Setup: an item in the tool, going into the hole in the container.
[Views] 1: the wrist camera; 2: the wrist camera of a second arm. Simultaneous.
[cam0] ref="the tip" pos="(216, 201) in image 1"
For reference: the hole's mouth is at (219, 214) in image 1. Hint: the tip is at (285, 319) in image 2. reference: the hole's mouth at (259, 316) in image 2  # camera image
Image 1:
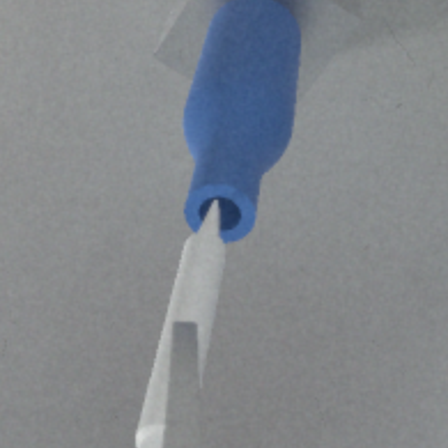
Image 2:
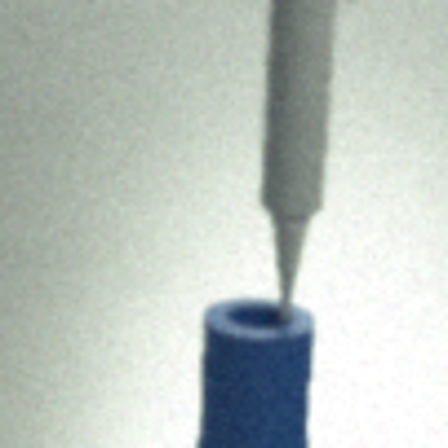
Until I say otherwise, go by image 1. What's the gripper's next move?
Move the item 1.3 mm right and 3.2 mm away from the camera. Then slide it straight in.
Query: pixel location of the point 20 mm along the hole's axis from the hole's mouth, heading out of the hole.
(208, 274)
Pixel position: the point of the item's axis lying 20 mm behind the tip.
(202, 261)
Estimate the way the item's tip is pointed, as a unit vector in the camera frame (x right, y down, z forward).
[0.13, -0.46, 0.88]
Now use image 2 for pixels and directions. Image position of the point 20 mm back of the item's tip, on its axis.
(293, 178)
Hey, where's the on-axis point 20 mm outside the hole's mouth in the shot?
(266, 177)
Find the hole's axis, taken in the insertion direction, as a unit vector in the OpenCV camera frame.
[-0.06, 0.90, 0.43]
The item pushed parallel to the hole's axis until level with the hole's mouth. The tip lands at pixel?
(284, 320)
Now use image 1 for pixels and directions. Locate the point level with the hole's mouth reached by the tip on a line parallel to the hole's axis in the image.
(216, 201)
